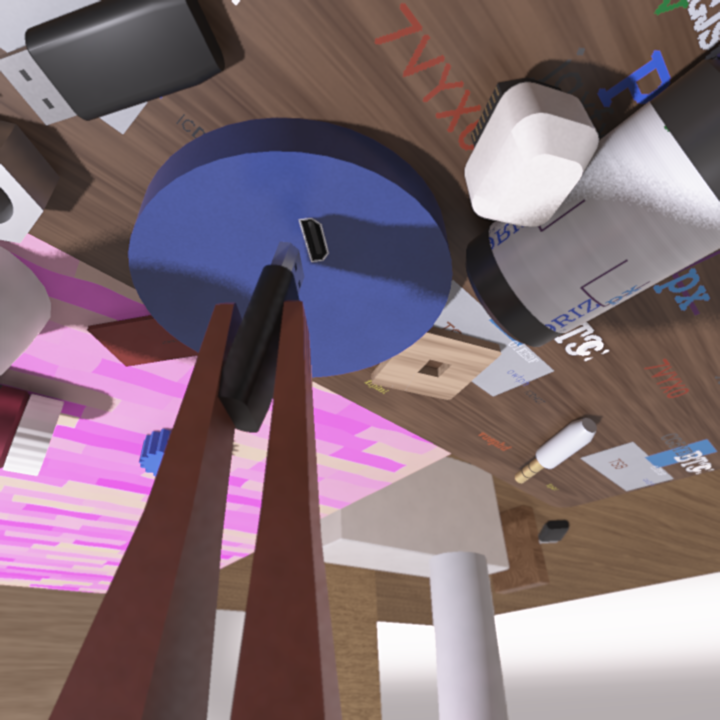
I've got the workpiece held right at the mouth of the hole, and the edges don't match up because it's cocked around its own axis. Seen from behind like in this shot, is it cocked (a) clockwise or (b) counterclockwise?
a
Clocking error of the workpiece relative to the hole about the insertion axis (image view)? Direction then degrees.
CW 6 deg
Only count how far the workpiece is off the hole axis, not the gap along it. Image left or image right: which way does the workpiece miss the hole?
Image left
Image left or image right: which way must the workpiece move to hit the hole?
Image right
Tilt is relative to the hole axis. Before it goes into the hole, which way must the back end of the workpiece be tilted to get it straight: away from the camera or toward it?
The back end must be tilted 5° toward the camera.
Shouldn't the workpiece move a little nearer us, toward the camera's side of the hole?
No
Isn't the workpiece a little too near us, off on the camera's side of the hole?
Yes
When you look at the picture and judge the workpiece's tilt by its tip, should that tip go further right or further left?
The tip should go further left.
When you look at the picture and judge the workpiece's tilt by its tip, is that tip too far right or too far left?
The tip is too far right.
